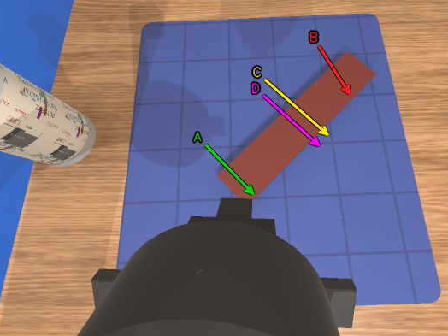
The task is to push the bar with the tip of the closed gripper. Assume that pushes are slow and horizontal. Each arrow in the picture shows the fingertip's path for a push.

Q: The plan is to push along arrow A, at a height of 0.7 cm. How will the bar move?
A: It slides, and turns counterclockwise by about 20° (seen from above).
